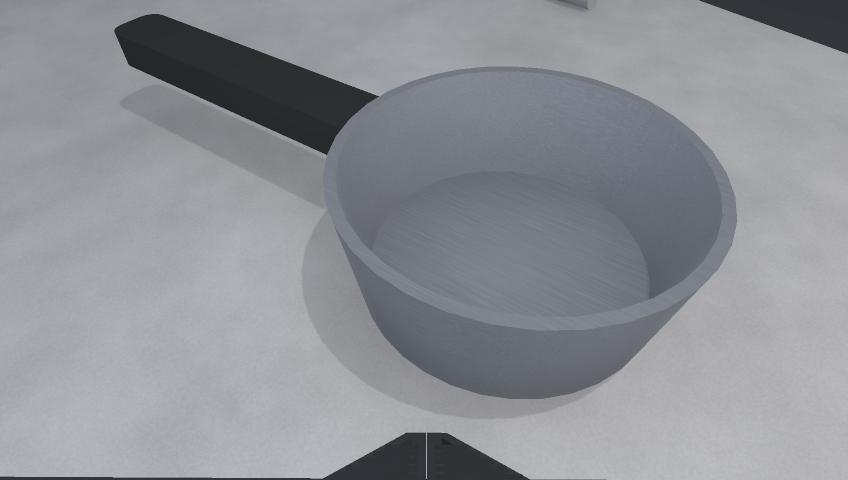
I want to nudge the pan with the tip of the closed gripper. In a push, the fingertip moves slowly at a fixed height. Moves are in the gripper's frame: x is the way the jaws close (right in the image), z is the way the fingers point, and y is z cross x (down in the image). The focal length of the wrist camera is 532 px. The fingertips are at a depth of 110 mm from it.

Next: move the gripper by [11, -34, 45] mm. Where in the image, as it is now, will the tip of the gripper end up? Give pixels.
[467, 244]

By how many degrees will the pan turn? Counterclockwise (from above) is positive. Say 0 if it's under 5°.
0
